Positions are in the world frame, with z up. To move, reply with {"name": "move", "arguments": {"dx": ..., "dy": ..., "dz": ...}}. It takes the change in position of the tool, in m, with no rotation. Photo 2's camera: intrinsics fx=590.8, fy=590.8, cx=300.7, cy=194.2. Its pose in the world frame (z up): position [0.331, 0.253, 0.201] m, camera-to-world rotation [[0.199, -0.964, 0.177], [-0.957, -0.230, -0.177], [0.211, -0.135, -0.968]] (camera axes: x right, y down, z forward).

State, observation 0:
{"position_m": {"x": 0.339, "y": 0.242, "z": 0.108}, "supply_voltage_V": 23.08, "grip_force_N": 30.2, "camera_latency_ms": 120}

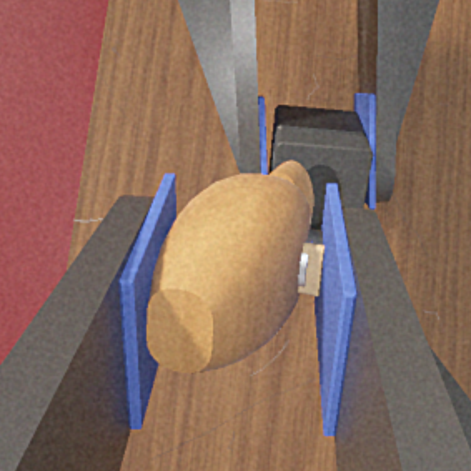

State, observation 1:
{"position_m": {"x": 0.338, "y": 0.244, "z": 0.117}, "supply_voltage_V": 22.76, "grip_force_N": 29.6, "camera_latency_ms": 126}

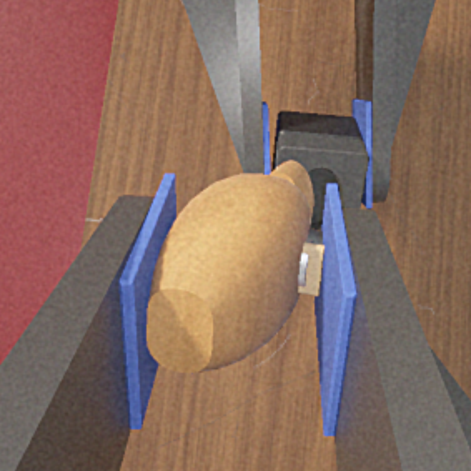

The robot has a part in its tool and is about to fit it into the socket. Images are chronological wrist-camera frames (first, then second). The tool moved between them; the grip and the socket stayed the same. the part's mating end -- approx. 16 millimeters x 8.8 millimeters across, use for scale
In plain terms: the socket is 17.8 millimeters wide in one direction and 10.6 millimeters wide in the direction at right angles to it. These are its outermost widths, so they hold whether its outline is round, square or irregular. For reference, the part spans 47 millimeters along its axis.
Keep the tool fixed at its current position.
{"name": "move", "arguments": {"dx": 0.000, "dy": 0.000, "dz": 0.000}}

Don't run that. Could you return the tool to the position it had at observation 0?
{"name": "move", "arguments": {"dx": 0.001, "dy": -0.002, "dz": -0.009}}

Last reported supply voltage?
22.76 V
